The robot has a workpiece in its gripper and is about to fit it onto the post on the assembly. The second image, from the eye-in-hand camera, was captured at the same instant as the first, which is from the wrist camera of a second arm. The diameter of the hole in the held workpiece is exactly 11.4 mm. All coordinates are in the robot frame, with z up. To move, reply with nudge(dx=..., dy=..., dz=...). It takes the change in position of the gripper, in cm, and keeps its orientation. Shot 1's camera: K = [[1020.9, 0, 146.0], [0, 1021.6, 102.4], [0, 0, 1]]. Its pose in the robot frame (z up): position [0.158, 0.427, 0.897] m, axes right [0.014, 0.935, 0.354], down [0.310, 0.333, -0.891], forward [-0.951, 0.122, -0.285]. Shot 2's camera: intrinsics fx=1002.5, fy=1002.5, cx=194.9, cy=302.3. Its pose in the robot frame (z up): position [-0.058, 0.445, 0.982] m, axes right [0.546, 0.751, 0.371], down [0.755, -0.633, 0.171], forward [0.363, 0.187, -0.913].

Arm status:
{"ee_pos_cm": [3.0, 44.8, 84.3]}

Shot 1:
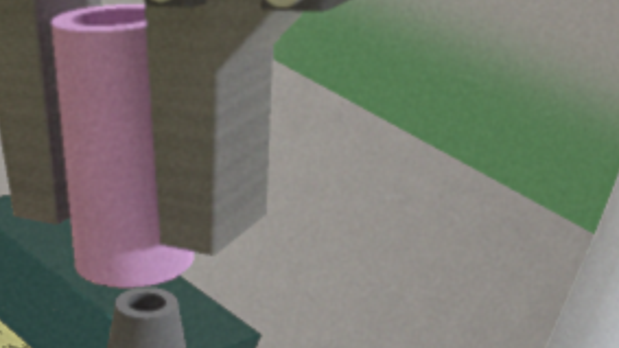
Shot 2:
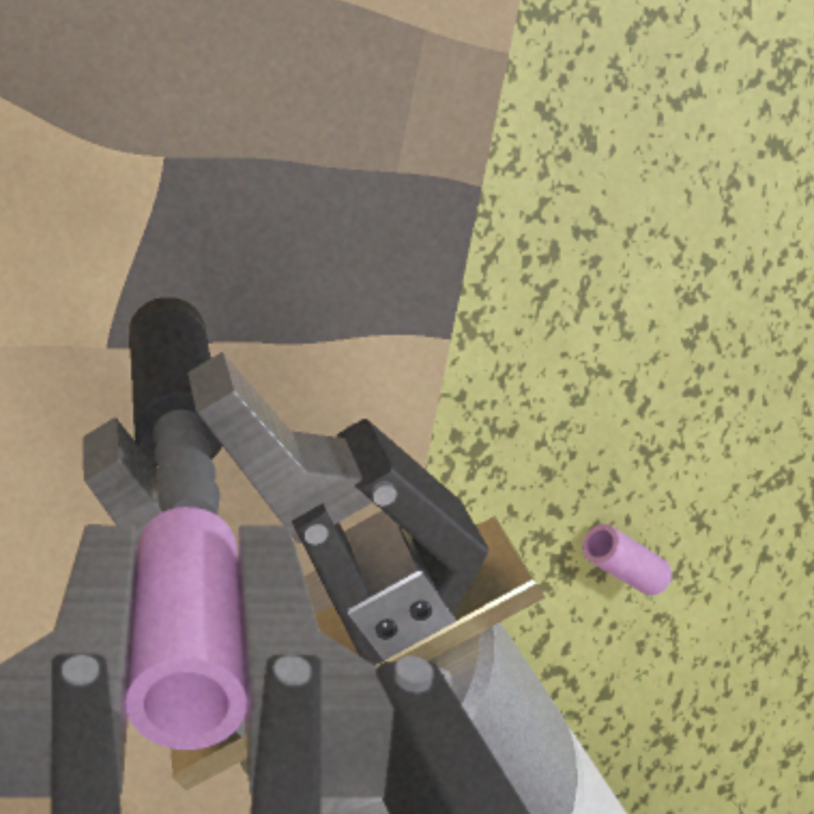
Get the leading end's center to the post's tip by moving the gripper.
nudge(dx=0.0, dy=0.4, dz=-0.5)
